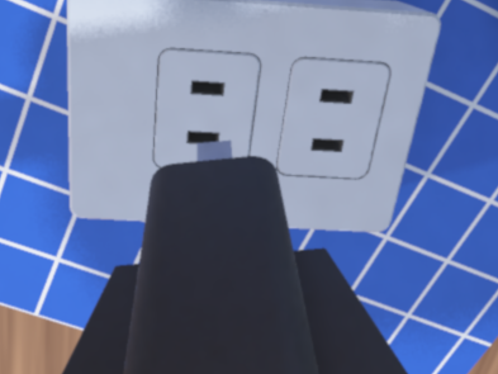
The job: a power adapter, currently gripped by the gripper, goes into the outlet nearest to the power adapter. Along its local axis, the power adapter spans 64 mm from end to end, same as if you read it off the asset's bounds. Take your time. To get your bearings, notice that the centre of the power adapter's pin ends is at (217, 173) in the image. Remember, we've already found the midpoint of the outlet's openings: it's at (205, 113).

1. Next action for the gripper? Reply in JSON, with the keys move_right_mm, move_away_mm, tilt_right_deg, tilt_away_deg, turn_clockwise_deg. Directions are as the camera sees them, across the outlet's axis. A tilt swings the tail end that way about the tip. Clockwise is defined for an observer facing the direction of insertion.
{"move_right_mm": 0.3, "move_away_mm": -0.9, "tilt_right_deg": 5, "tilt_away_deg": -7, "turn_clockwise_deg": 11}
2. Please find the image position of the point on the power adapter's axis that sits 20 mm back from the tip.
(220, 235)
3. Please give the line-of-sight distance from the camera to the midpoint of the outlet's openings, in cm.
14.7 cm
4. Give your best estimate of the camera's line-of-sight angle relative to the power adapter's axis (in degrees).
31 degrees
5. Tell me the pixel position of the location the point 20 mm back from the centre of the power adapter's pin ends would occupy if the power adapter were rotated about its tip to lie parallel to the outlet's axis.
(228, 221)
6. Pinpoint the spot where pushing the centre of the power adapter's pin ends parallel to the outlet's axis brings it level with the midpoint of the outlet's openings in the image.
(205, 117)
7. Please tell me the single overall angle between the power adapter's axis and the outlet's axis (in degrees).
9 degrees
